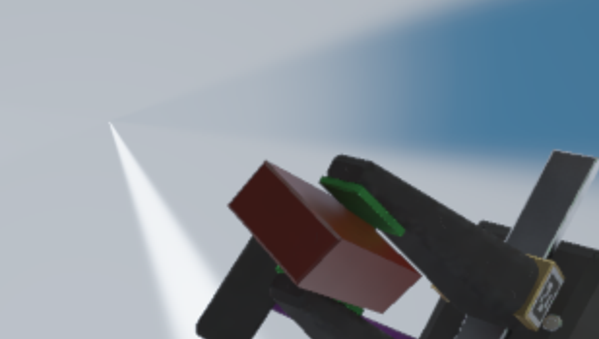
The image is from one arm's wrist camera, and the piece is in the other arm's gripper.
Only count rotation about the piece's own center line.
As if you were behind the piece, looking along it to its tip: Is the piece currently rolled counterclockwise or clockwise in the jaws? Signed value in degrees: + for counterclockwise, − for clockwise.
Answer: 25

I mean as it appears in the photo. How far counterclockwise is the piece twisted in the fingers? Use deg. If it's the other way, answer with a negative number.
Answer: -25

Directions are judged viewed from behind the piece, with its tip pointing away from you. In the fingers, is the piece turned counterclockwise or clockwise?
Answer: counterclockwise
